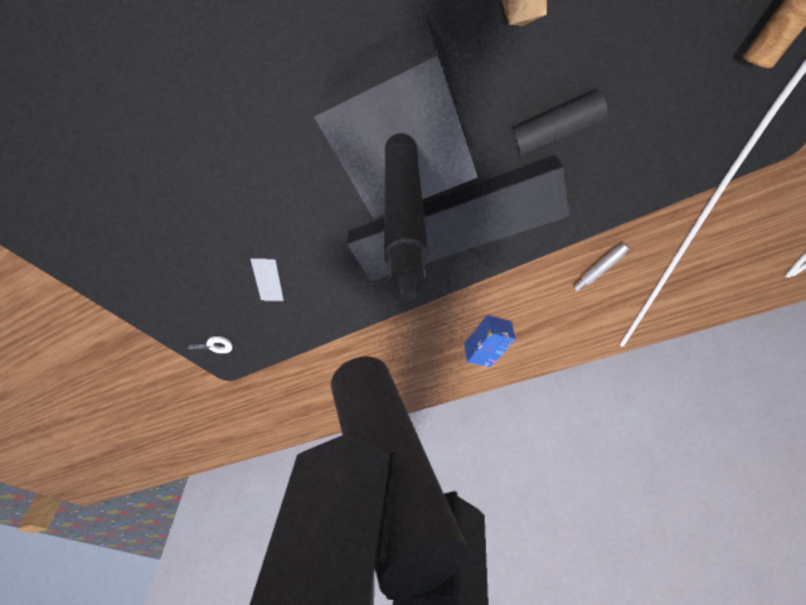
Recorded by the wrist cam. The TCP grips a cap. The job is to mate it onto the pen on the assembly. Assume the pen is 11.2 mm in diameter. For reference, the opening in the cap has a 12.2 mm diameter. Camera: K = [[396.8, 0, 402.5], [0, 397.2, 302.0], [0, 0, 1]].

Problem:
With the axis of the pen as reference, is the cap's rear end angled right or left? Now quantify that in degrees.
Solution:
Right, 16°

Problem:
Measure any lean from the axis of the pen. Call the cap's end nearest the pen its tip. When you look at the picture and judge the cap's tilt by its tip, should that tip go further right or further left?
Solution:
The tip should go further right.

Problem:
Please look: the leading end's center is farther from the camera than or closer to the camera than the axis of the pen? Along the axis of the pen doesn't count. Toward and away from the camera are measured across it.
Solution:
Farther

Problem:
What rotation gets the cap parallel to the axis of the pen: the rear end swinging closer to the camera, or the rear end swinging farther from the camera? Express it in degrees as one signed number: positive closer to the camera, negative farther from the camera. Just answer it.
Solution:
-15
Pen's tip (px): (408, 297)
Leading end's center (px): (360, 379)
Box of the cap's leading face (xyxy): [330, 355, 388, 402]
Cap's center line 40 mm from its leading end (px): (408, 520)
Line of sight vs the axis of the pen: 45°
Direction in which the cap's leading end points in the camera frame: [-0.31, -0.49, 0.82]
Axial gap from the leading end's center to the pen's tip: 18.3 mm
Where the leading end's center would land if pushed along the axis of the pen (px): (363, 327)
